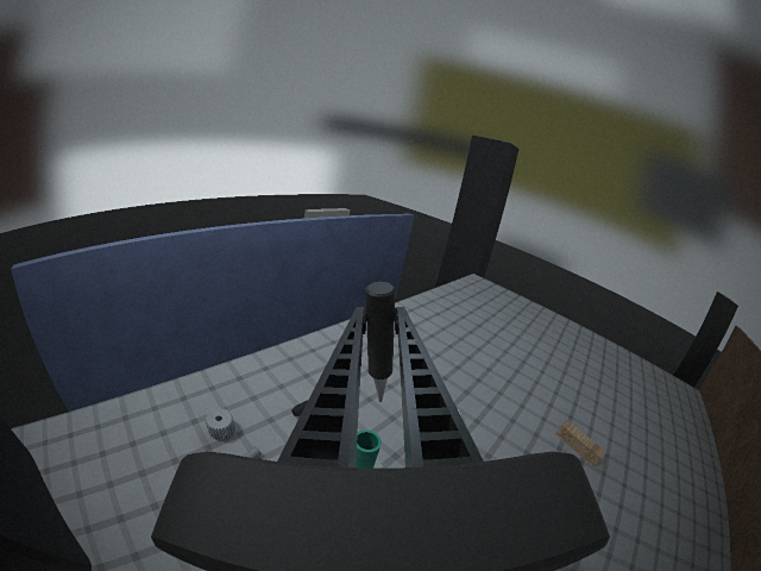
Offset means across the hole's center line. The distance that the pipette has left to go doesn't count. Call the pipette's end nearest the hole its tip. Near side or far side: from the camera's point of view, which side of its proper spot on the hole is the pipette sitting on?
Far side
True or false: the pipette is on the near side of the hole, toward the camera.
False
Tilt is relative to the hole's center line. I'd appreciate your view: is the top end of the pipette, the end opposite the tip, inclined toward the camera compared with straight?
Yes
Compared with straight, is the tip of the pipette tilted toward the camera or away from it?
The tip is tilted 6° away from the camera.
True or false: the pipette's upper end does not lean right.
true
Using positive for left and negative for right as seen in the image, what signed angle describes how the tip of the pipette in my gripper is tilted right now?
-9°
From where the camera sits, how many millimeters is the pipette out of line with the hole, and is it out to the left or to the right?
1.6 mm, to the right
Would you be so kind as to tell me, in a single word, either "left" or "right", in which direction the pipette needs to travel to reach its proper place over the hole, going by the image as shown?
left
